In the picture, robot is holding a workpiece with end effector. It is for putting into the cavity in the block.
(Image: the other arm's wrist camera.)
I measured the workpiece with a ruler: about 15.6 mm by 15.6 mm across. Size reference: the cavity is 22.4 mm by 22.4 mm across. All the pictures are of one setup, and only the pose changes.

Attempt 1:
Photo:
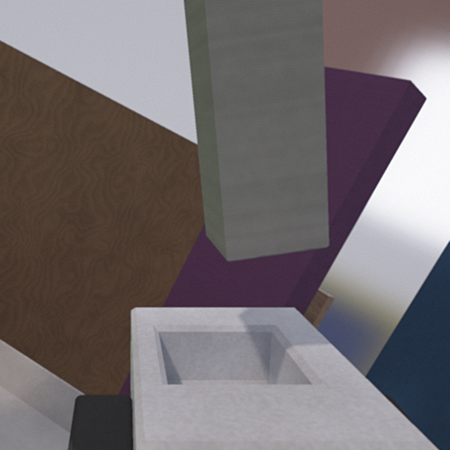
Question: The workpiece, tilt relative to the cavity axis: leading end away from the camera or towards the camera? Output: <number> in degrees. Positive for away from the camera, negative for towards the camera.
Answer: 5.5
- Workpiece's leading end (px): (262, 241)
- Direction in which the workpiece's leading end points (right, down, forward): [0.14, 0.95, 0.27]

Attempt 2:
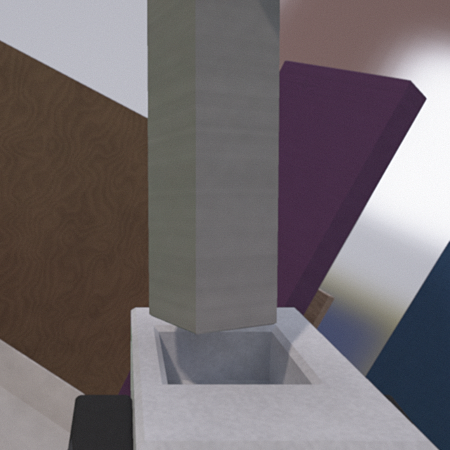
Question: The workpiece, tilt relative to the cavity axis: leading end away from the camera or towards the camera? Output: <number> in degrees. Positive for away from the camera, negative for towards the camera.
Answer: -7.8
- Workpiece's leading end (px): (210, 320)
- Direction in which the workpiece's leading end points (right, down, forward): [0.01, 1.00, 0.07]

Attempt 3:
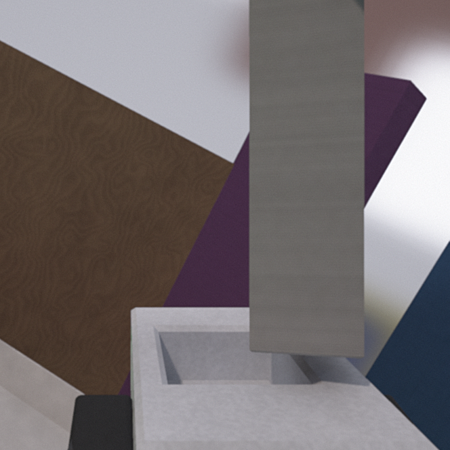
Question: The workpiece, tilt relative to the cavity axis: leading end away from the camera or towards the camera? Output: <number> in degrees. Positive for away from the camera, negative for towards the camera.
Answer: -11.1
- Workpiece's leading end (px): (301, 344)
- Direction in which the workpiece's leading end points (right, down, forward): [0.00, 1.00, 0.00]

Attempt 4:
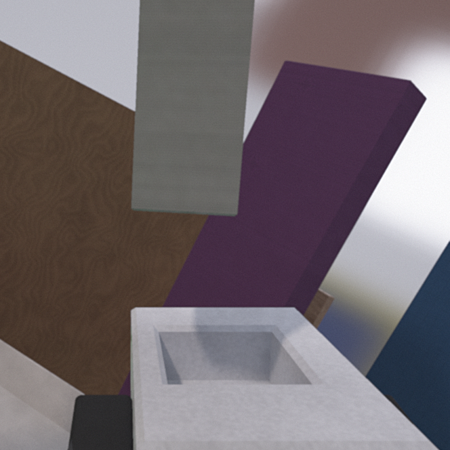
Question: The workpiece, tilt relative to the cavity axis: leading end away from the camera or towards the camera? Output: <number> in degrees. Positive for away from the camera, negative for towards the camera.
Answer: -1.1
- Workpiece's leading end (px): (185, 207)
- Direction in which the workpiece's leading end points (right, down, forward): [-0.04, 0.98, 0.19]

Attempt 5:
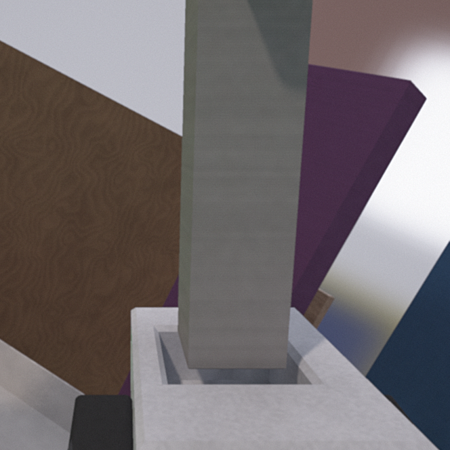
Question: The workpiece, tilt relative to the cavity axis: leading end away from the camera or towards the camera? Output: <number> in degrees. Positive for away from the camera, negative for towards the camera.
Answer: 0.0
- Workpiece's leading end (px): (226, 349)
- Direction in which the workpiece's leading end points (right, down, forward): [0.00, 0.98, 0.21]

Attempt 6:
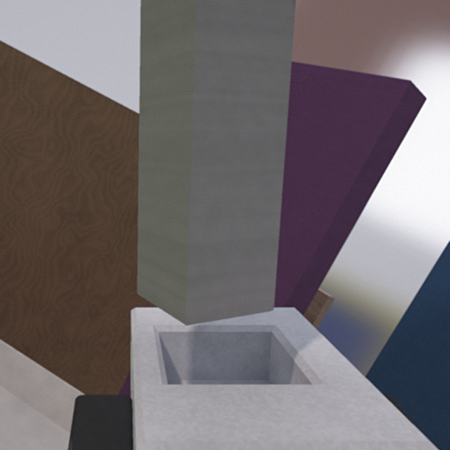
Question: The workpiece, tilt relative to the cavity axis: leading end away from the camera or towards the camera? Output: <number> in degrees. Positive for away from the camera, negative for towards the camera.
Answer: -0.1
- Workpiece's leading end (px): (202, 303)
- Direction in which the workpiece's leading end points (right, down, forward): [-0.01, 0.98, 0.21]

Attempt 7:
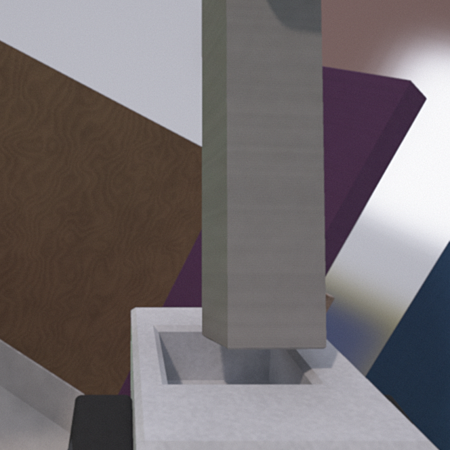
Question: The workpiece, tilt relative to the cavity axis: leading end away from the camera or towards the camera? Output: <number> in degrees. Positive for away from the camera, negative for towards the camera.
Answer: -14.7
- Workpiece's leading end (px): (258, 342)
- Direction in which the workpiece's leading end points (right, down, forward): [-0.01, 1.00, -0.05]

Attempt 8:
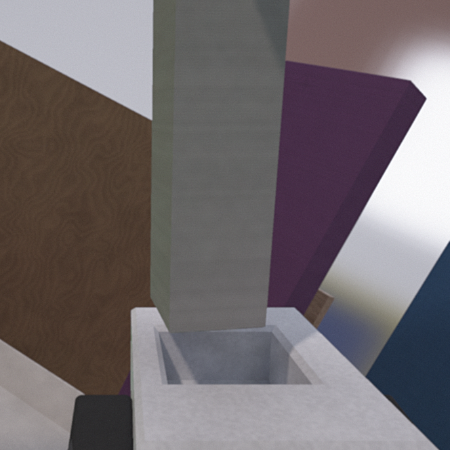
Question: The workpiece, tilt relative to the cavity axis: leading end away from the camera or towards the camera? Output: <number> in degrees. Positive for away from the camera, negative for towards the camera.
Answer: 3.0
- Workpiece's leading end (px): (203, 312)
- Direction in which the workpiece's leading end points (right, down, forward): [0.00, 0.97, 0.26]
